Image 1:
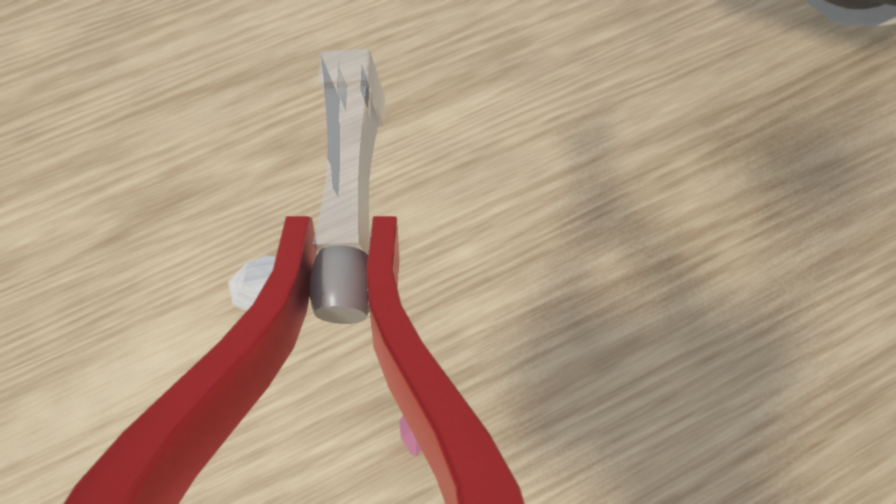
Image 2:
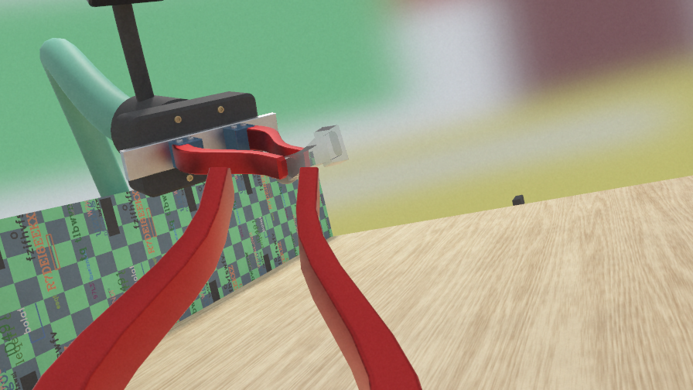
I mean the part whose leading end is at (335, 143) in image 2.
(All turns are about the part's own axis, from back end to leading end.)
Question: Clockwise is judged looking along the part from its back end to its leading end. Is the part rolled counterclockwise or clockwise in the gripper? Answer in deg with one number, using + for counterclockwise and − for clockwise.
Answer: 6.4

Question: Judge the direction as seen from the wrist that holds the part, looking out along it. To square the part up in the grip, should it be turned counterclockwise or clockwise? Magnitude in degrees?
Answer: 6.4° clockwise

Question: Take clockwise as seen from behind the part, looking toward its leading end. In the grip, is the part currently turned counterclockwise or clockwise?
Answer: Counterclockwise
